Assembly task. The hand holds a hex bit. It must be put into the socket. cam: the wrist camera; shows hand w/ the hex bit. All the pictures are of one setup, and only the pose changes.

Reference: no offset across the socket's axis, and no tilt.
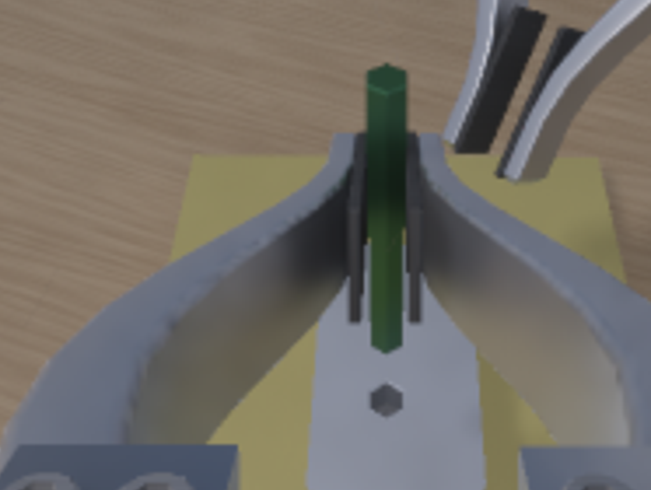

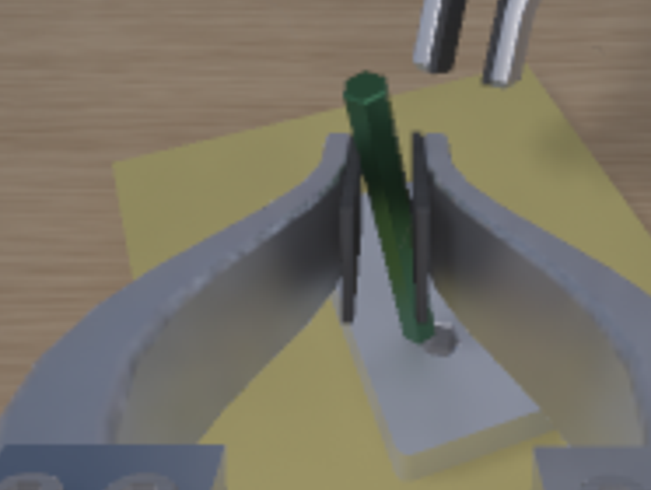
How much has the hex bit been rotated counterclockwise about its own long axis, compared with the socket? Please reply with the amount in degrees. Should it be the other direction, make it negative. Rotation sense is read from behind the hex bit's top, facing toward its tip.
-20

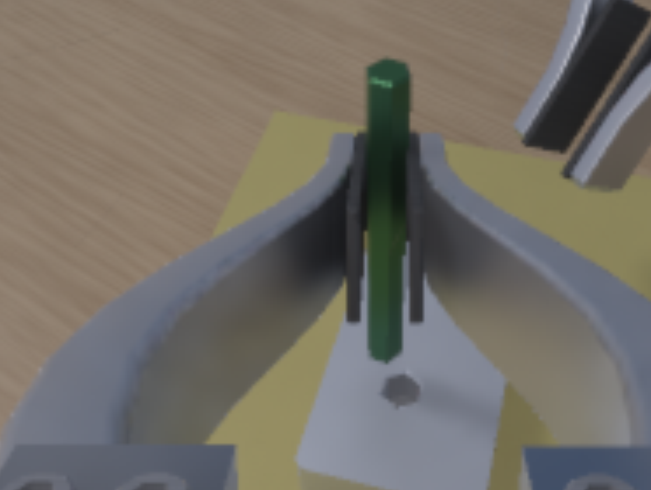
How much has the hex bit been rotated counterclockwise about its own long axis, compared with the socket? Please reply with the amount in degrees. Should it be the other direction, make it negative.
23

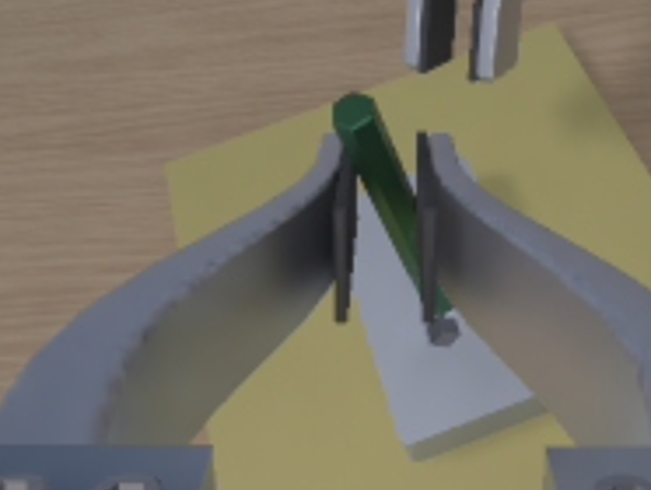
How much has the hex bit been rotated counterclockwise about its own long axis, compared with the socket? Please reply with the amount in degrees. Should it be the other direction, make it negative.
-17

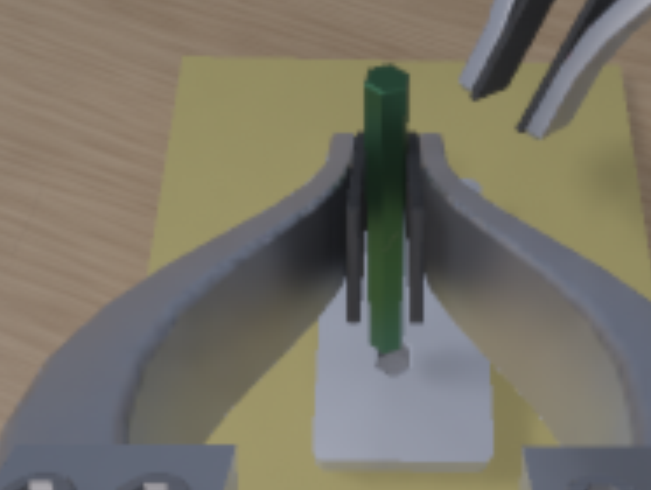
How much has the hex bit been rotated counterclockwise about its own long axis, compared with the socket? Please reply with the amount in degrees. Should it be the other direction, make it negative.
-10

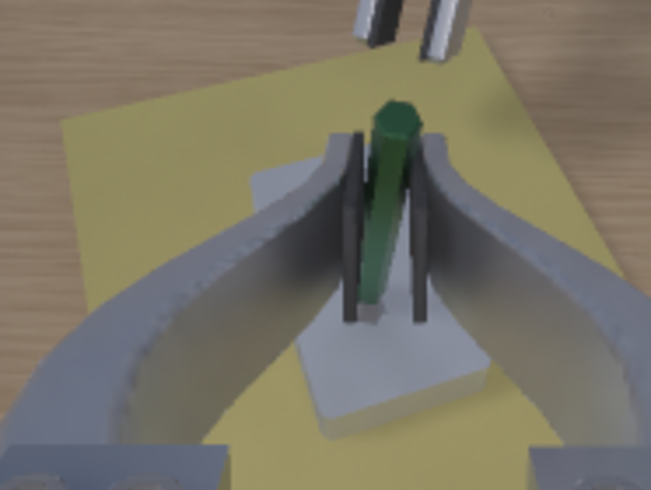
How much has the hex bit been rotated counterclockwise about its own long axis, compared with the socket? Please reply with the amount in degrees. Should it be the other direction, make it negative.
4

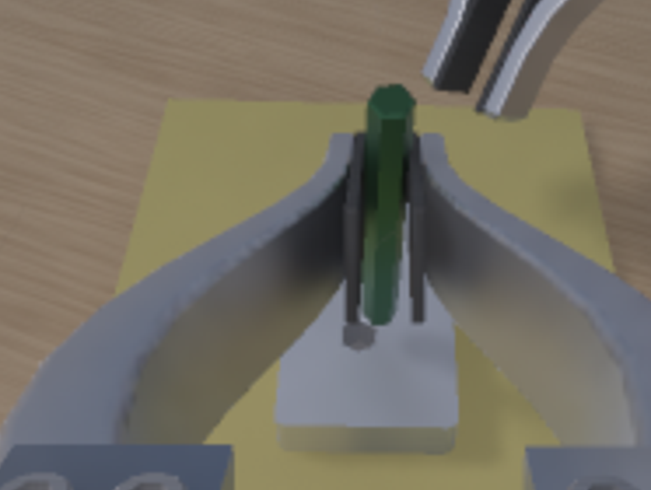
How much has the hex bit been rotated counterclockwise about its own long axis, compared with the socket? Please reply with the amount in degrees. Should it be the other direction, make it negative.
-24

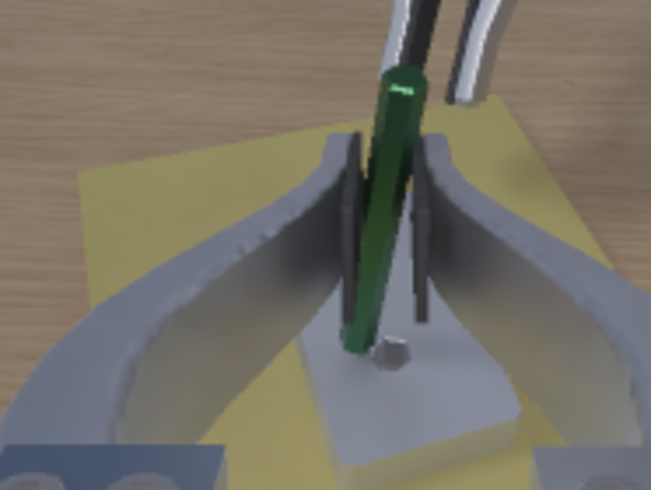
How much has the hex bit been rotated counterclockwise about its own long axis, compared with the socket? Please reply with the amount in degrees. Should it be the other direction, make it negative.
0
